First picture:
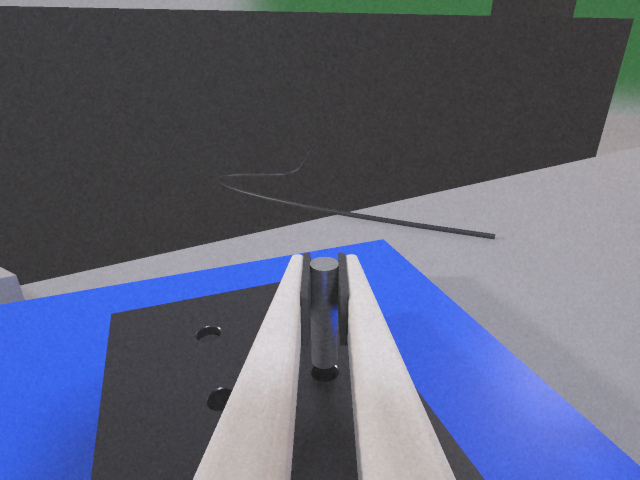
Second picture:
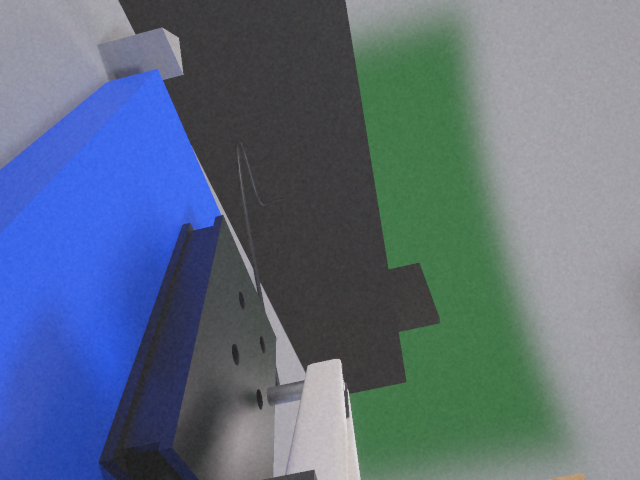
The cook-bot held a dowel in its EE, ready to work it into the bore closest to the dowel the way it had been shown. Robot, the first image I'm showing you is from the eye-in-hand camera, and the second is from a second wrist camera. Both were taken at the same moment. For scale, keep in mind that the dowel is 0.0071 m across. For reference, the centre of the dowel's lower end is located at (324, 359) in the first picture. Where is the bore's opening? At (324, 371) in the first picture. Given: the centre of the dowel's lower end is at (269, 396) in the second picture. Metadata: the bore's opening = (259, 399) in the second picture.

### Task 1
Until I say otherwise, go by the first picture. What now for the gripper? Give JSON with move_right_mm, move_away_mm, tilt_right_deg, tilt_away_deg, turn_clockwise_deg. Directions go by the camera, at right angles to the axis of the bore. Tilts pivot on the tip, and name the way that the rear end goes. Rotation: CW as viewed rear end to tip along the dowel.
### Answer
{"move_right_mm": 0.1, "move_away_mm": -0.2, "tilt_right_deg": 0, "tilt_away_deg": 0, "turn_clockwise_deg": 0}
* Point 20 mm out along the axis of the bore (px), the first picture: (324, 312)
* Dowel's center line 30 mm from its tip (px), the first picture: (324, 265)
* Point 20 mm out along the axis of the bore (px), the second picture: (307, 389)
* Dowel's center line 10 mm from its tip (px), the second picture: (293, 391)
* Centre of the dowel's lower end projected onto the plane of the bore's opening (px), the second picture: (259, 398)
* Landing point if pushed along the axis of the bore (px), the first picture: (324, 371)
